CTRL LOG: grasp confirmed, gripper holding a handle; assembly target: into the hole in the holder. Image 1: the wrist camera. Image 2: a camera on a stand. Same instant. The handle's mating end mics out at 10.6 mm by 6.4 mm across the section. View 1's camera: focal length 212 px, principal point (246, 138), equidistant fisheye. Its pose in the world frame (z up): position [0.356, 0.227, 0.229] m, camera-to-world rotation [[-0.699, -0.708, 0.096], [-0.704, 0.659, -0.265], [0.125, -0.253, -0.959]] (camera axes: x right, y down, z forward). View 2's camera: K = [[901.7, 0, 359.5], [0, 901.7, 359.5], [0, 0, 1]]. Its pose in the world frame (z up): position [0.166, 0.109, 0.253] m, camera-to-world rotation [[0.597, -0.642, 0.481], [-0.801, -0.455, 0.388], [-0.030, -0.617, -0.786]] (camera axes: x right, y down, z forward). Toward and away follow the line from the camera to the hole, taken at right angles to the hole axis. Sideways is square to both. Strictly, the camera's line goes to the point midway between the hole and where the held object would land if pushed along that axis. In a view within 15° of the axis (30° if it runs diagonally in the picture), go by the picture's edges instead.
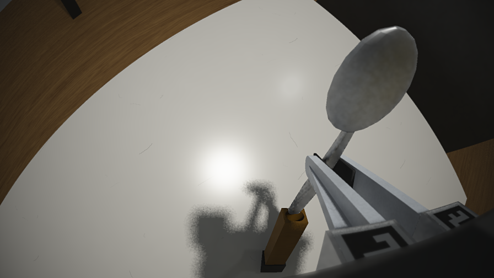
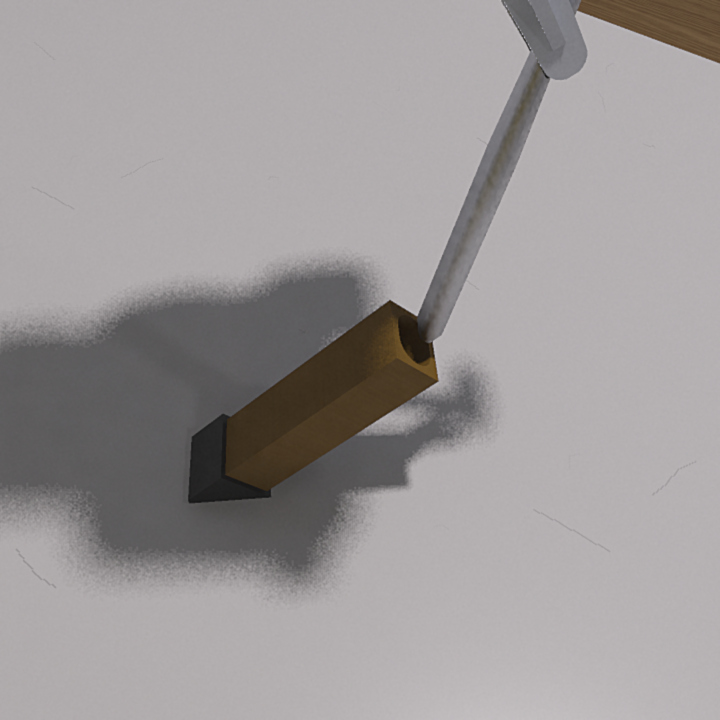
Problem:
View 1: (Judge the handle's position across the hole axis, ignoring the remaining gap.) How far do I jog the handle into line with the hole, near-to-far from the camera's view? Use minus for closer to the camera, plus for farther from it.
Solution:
-1 mm
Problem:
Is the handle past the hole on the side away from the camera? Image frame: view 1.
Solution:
Yes
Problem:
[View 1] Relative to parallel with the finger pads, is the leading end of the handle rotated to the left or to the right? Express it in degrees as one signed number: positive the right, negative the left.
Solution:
0.0
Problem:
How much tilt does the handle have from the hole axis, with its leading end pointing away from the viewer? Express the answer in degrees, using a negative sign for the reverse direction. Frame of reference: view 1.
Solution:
28.2
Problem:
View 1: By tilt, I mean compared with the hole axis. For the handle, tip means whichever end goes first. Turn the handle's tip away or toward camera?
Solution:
toward
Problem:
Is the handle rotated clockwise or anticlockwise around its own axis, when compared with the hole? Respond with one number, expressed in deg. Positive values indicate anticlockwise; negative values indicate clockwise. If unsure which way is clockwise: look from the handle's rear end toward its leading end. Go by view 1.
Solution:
0.4
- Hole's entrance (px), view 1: (294, 215)
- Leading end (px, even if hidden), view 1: (293, 211)
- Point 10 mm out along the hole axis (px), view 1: (298, 207)
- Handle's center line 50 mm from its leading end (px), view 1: (308, 191)
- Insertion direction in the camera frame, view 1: [-0.14, 0.86, 0.48]
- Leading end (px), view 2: (425, 334)
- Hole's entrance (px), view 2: (414, 340)
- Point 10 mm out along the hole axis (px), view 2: (440, 321)
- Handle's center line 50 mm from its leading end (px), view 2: (490, 181)
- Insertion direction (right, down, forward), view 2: [-0.69, 0.48, 0.54]
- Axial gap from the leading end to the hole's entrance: 0.2 cm
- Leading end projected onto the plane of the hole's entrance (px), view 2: (419, 339)
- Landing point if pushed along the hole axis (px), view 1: (292, 213)
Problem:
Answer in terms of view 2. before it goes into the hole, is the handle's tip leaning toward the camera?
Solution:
no
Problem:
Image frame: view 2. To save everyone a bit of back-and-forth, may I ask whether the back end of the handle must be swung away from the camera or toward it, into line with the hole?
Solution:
Away
